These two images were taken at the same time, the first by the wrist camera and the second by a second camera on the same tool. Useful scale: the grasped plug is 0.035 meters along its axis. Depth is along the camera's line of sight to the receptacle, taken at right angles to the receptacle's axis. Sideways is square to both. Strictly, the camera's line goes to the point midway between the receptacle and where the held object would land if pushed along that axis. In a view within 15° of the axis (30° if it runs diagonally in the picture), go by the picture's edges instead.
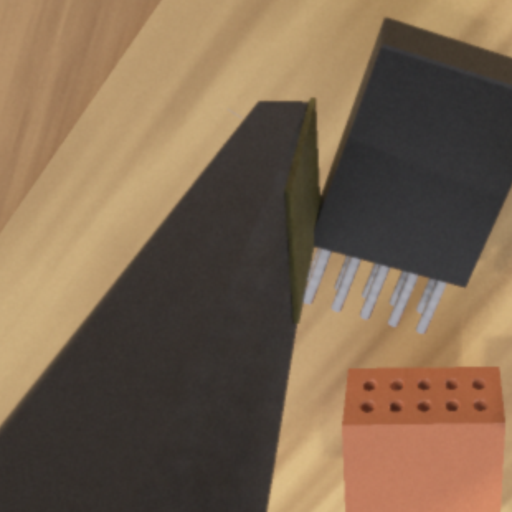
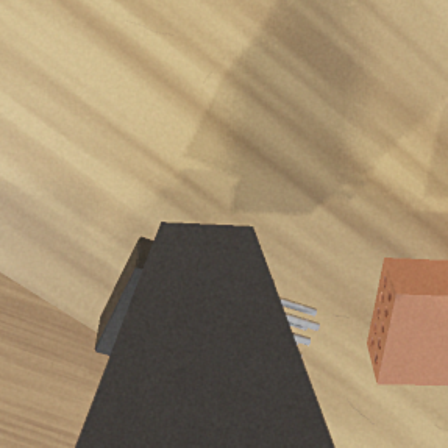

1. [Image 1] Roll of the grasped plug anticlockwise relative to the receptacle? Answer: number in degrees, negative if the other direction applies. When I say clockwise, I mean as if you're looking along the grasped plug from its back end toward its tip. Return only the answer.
0
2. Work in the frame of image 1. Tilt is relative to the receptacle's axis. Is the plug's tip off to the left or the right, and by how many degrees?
The left, 19°
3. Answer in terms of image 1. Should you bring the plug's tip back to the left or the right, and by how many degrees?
The right, 19°
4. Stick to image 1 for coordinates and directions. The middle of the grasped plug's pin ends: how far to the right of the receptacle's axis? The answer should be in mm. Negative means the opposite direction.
-7
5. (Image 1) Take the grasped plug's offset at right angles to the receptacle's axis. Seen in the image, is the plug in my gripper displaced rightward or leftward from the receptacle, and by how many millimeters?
Leftward, 7 mm
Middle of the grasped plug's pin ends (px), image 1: [365, 305]
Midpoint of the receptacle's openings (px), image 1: [424, 394]
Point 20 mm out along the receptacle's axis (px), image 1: [425, 264]
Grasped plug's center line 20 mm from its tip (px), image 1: [420, 169]
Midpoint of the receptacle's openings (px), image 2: [380, 320]
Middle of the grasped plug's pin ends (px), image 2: [299, 348]
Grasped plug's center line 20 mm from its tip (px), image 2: [197, 317]
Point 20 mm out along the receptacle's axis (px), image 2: [270, 316]
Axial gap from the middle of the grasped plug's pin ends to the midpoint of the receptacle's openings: 14 mm
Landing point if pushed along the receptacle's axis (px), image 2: [373, 350]
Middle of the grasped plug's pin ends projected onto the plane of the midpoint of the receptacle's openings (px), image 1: [367, 393]
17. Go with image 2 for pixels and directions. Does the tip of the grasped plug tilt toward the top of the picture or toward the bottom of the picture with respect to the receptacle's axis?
Down
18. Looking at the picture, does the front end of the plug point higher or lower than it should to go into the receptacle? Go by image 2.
lower
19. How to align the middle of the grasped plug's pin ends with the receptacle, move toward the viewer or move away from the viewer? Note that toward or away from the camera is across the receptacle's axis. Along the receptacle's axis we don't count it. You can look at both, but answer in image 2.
Toward
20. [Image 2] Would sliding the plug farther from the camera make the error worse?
Yes
